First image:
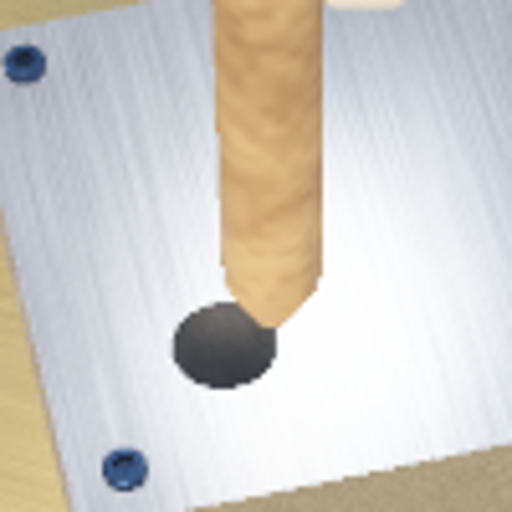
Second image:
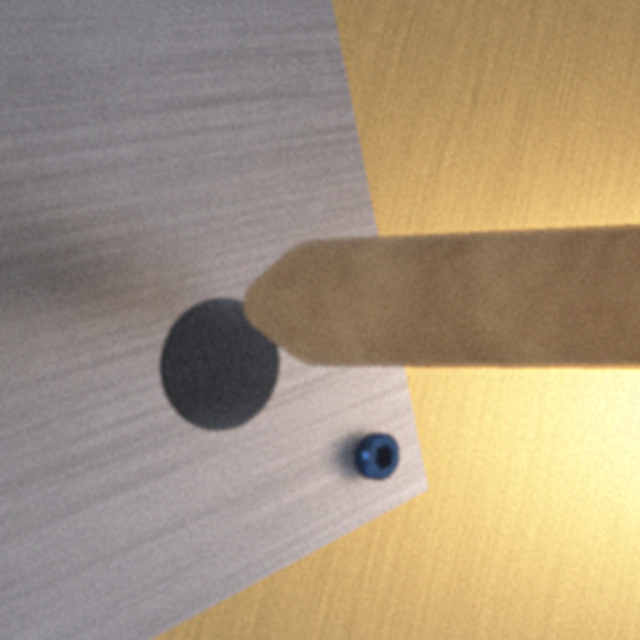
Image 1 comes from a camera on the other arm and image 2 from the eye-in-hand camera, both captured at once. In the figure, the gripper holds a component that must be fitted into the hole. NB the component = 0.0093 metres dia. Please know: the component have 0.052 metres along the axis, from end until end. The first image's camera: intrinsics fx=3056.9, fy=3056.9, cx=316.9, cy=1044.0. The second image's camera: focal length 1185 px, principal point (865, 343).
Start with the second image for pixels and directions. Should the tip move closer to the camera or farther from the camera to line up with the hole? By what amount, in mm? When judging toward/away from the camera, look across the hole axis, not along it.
0.5 mm farther
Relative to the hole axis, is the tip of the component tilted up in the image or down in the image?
down
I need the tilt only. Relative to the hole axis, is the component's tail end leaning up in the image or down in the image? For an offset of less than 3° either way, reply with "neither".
neither
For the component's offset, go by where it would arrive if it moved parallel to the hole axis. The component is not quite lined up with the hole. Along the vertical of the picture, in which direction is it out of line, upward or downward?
Upward
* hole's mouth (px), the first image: (225, 345)
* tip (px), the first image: (272, 310)
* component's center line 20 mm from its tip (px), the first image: (270, 167)
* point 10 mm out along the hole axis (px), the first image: (219, 278)
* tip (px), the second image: (267, 304)
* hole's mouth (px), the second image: (222, 364)
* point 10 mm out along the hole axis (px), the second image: (317, 369)
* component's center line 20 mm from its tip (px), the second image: (475, 300)
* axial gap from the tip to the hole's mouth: 5.0 mm
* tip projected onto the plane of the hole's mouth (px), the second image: (220, 303)
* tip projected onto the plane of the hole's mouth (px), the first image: (274, 344)
